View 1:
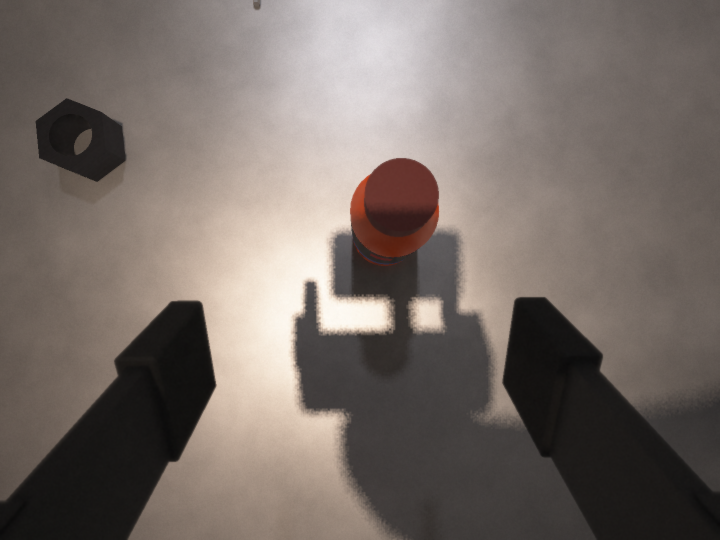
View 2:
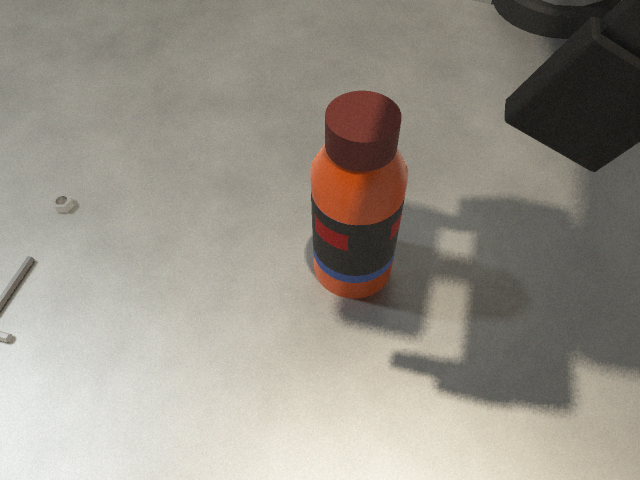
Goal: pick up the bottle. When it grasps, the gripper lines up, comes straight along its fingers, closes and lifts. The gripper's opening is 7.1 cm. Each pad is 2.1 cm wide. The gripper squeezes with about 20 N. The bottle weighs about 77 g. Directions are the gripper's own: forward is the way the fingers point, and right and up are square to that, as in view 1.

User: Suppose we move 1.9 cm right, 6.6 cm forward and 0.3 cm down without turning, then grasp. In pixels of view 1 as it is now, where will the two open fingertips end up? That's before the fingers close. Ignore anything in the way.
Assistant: (316, 259) and (496, 258)

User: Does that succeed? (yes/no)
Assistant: no

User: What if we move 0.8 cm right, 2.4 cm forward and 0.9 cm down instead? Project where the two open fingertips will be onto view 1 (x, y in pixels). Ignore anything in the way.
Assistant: (267, 327) and (501, 324)

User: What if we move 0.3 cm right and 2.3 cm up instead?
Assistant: (210, 253) and (536, 250)

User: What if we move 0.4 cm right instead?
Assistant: (225, 343) and (522, 340)

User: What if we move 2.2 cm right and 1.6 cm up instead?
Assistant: (299, 283) and (614, 280)

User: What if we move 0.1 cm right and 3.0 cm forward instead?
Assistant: (246, 292) and (477, 290)

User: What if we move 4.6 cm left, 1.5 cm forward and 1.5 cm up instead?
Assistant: (45, 265) and (319, 262)

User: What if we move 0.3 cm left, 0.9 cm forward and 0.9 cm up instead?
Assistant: (204, 294) and (488, 291)
